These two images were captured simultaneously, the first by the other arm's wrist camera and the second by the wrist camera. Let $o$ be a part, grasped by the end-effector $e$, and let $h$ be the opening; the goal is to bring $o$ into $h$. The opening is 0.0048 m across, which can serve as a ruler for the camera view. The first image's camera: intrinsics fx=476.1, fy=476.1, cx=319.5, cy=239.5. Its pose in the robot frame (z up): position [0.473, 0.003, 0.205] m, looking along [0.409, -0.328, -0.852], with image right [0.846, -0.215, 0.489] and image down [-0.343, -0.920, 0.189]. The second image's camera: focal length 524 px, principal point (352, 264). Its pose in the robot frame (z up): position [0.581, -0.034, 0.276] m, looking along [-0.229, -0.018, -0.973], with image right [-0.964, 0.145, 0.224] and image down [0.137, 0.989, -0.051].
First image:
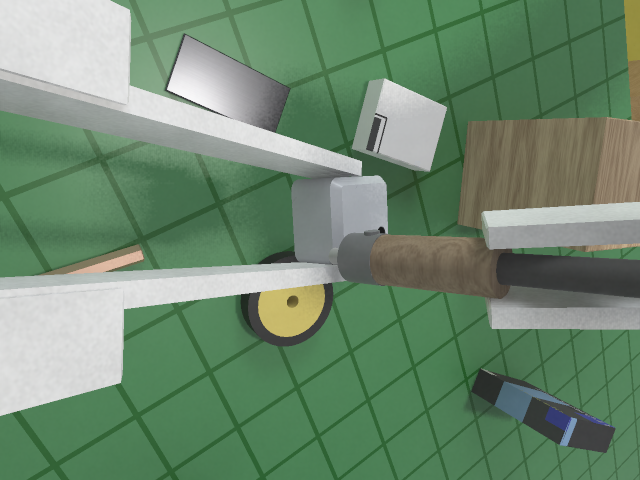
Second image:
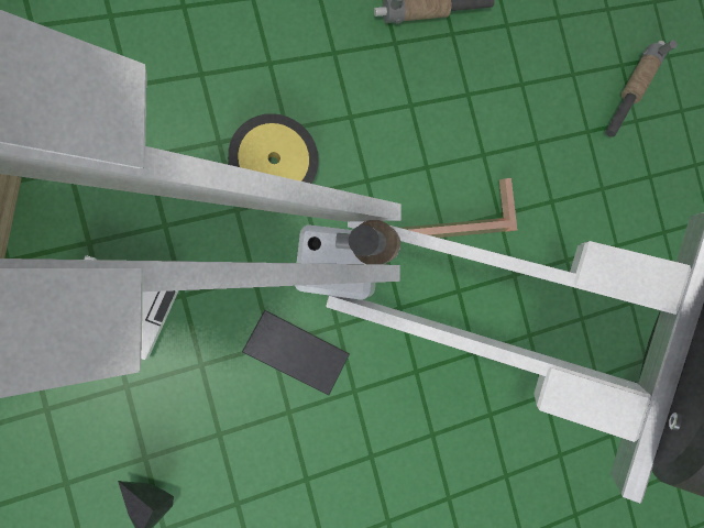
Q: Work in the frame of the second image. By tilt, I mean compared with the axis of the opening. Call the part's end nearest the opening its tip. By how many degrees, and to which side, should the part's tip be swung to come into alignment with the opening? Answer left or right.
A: 4 degrees, right
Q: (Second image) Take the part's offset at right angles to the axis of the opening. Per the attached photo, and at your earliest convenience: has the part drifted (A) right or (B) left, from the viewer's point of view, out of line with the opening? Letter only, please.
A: A
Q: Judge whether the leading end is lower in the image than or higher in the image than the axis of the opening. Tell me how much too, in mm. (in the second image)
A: 0.4 mm lower
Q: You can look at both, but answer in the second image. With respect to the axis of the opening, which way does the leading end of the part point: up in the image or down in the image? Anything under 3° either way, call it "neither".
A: neither
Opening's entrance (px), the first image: (381, 234)
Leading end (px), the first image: (333, 255)
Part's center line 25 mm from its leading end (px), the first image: (416, 262)
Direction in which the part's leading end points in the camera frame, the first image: [-0.74, -0.03, 0.67]
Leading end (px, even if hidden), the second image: (383, 244)
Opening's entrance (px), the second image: (314, 243)
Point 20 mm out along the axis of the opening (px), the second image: (299, 241)
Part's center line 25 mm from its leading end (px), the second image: (378, 243)
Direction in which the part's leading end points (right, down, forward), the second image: [0.11, -0.03, 0.99]
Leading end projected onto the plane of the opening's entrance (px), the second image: (383, 244)
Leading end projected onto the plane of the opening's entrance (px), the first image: (333, 255)
